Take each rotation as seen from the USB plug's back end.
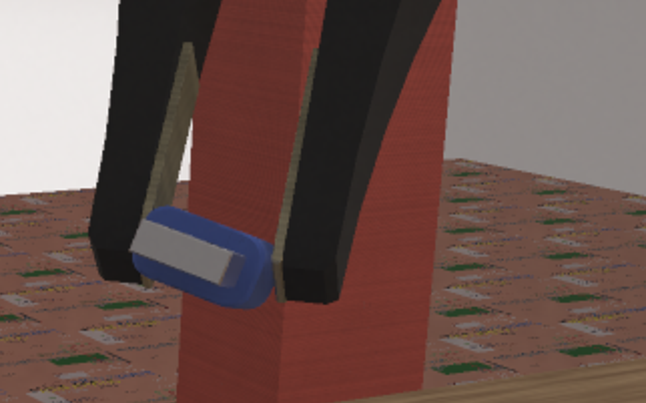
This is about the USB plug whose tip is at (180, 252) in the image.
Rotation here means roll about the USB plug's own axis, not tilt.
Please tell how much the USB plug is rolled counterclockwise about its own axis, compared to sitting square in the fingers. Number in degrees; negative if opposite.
15
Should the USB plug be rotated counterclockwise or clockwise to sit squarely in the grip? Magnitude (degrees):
Clockwise, 15 degrees
